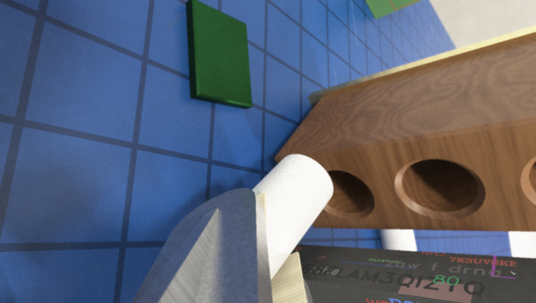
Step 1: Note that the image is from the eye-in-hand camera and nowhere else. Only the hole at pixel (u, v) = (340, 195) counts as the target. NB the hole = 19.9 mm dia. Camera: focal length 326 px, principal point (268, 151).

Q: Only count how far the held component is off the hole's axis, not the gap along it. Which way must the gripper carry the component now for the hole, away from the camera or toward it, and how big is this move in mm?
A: Away from the camera, 13 mm.
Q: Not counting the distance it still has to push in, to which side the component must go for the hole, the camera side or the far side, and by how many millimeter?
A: To the far side, 13 mm.
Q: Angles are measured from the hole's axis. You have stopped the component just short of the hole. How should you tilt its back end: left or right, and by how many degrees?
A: Right, 7°
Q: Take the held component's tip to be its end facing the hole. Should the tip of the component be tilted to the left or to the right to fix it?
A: The tip should be tilted to the left.
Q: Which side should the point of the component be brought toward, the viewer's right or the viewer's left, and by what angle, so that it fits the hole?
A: The viewer's left, 7°
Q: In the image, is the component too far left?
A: Yes
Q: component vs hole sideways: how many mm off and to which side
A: 12 mm, left
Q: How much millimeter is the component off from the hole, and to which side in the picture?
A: 12 mm to the left
